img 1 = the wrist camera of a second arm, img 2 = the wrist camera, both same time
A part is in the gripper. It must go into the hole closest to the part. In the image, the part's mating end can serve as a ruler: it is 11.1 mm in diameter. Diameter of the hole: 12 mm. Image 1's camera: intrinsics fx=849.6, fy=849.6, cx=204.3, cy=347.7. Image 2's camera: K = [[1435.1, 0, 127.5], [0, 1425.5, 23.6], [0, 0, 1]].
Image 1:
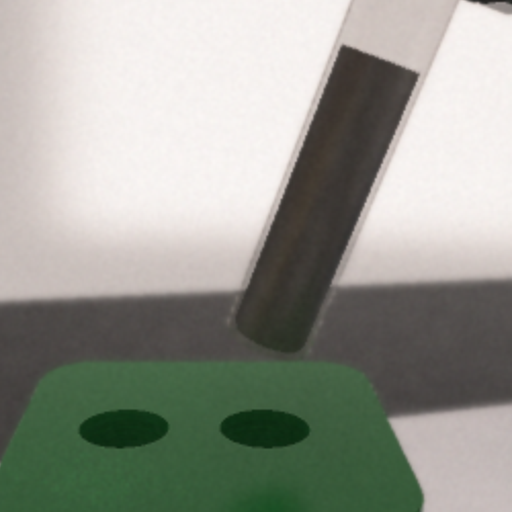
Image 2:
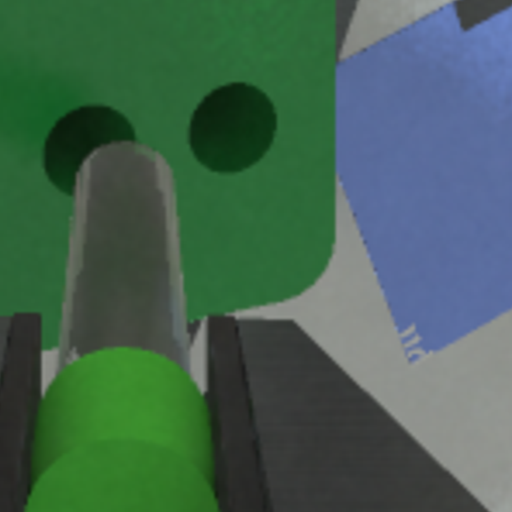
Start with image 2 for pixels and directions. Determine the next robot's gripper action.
Swing the part's rear end 20° to the right, pivoting on its tip. Then slide it straight in.

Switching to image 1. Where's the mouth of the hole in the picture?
x=264, y=427

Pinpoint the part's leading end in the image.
x=265, y=342

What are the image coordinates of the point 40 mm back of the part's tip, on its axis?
x=393, y=26

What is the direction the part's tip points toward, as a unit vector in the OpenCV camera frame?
[-0.33, 0.88, 0.34]

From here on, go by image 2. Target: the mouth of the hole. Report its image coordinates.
x=90, y=151

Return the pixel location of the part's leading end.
x=125, y=185

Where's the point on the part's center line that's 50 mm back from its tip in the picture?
x=123, y=409

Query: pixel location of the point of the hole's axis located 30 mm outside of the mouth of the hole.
x=182, y=247

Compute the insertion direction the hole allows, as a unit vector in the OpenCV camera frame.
[-0.33, -0.24, 0.91]

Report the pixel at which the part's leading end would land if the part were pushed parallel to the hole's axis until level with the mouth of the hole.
x=91, y=150

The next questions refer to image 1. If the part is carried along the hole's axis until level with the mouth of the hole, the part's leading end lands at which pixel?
x=263, y=428
